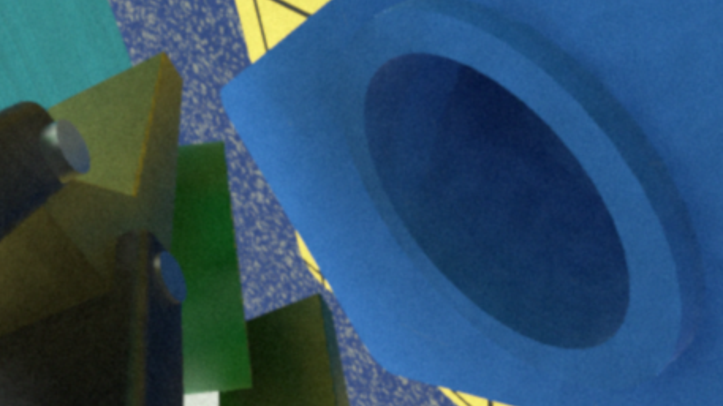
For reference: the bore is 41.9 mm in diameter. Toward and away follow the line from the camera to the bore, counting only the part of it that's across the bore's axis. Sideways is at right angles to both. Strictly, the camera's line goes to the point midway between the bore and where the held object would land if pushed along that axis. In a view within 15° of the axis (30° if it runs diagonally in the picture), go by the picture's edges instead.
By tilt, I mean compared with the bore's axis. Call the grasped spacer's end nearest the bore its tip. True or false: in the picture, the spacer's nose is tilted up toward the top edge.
False
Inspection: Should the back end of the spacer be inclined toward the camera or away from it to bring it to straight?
The back end should be inclined 13° toward the camera.
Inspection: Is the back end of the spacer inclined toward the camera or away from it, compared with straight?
The back end is inclined 13° away from the camera.
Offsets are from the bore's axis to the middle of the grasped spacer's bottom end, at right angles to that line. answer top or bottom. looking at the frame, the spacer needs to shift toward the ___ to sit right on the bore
bottom
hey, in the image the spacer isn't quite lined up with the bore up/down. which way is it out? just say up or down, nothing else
up
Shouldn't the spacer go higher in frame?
No
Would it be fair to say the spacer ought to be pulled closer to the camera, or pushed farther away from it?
pulled
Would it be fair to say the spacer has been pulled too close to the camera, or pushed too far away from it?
pushed
